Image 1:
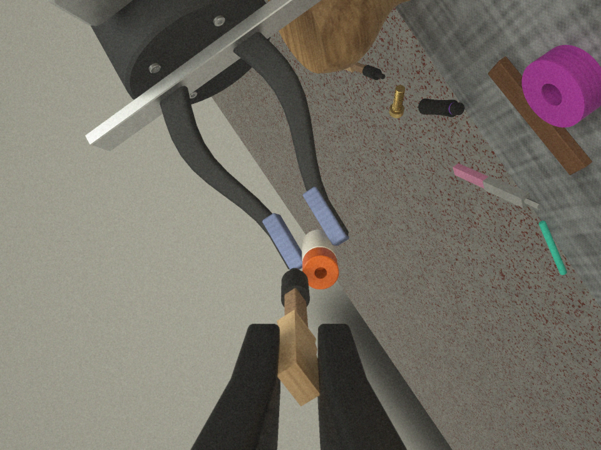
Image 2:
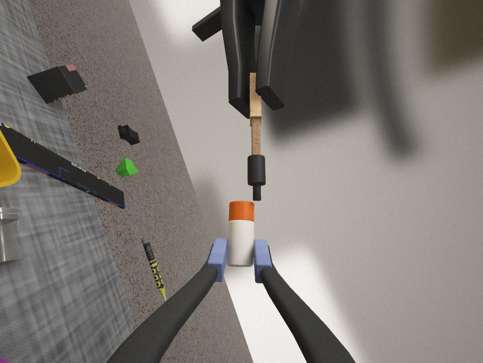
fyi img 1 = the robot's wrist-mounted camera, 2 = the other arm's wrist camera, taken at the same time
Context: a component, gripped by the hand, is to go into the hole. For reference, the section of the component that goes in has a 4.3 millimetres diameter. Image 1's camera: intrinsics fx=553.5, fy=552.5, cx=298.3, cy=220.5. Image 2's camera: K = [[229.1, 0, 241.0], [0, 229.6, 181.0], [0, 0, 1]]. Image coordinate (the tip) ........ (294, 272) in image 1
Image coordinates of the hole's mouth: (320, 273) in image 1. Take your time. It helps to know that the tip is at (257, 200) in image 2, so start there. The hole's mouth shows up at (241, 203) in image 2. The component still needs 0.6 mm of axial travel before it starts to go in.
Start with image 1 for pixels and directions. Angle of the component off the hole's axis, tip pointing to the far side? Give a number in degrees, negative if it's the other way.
1

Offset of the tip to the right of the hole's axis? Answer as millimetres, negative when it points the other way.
-9.9

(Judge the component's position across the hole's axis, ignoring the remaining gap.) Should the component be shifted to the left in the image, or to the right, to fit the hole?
It should be shifted to the right.

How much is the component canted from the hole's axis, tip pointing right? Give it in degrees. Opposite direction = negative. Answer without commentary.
-1

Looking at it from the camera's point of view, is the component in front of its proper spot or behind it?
front

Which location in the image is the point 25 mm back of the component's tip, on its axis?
(295, 300)

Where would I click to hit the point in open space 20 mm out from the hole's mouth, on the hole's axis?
(322, 295)

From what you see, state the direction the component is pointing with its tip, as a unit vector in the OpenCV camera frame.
[-0.02, -0.27, 0.96]

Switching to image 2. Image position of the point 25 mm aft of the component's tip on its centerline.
(256, 155)

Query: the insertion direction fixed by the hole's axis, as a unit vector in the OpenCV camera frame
[-0.03, 0.96, -0.27]

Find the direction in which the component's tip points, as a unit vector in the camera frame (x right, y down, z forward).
[0.00, 0.96, -0.27]

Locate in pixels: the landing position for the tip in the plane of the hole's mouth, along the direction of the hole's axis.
(257, 201)

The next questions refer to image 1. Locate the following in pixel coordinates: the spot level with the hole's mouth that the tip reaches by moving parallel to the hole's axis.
(294, 272)
